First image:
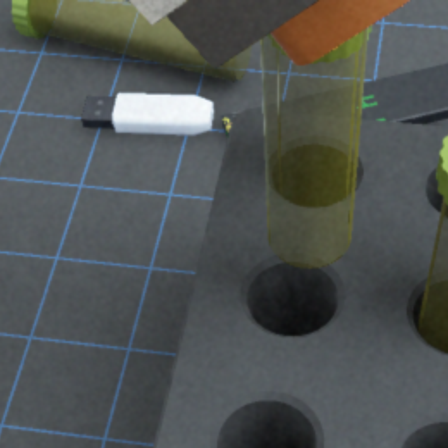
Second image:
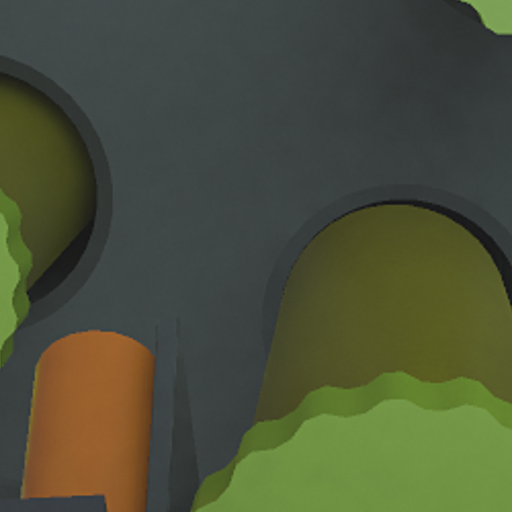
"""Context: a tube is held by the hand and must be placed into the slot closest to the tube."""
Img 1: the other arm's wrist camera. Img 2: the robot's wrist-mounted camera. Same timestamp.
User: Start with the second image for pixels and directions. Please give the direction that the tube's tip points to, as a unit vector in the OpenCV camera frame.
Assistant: [-0.01, -0.25, 0.97]

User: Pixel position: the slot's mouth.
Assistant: (402, 324)

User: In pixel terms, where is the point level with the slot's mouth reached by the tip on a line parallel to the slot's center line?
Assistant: (392, 281)

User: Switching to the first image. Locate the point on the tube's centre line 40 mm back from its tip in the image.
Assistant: (312, 97)

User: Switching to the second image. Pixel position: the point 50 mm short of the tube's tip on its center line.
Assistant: (401, 451)

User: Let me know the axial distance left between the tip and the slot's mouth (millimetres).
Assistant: 19 mm

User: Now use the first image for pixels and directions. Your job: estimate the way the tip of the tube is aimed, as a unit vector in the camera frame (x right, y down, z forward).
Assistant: [0.04, 0.48, 0.87]

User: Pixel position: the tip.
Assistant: (309, 238)

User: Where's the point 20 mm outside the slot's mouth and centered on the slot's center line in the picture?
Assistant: (292, 240)

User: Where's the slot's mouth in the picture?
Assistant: (292, 294)

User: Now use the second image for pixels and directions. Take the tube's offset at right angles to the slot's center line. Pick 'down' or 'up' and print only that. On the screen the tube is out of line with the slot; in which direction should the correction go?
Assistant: down

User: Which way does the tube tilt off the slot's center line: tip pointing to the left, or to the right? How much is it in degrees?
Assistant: 0°

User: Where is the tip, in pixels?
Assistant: (394, 316)

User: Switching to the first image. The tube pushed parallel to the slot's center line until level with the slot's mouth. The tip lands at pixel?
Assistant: (308, 289)
